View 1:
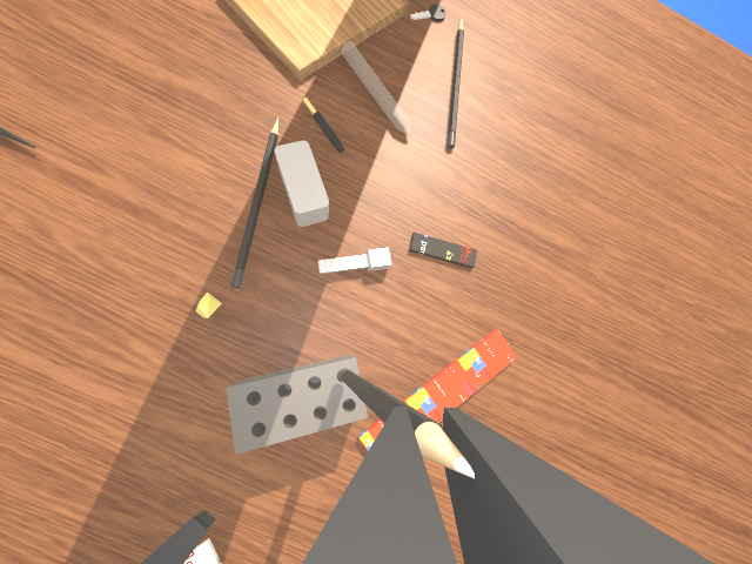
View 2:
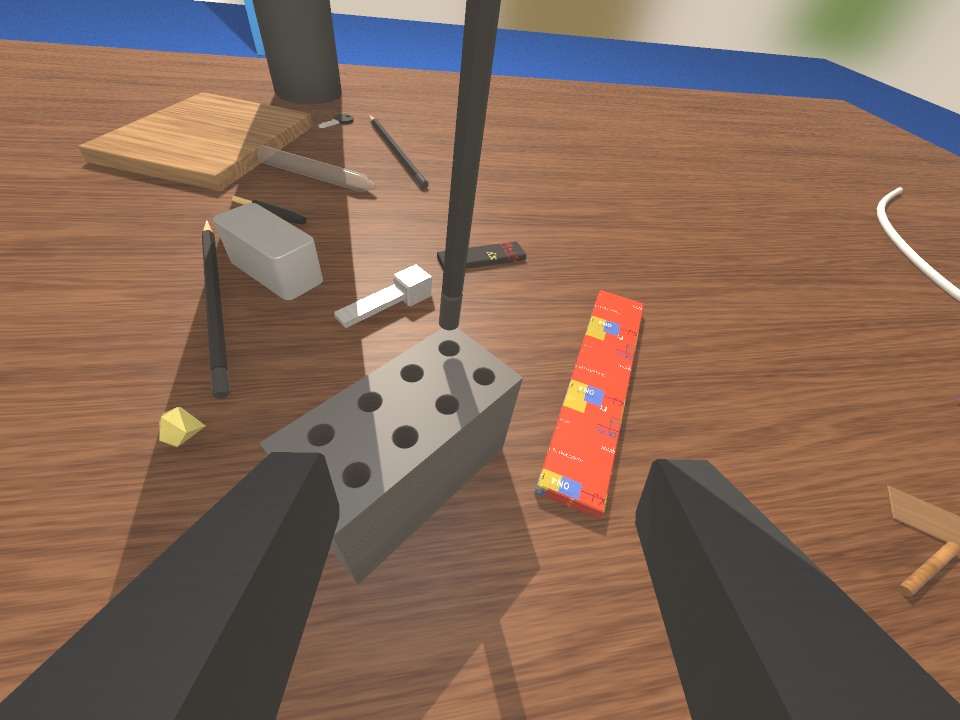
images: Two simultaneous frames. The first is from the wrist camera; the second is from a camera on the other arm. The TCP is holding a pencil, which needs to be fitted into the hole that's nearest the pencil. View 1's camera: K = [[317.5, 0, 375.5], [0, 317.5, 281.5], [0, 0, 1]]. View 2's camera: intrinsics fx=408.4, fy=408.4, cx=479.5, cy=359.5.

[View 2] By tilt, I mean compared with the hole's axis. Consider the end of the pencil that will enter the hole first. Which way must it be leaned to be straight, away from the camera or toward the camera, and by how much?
Away from the camera, 2°

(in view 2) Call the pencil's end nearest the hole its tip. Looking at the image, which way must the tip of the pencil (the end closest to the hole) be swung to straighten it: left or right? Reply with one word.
right

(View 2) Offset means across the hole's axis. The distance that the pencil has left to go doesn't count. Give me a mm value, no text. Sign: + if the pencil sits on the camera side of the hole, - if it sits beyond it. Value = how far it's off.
-1.8

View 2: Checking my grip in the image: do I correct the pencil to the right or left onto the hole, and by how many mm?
Right, 0.7 mm

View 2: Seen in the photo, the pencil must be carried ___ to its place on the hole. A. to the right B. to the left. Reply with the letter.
A
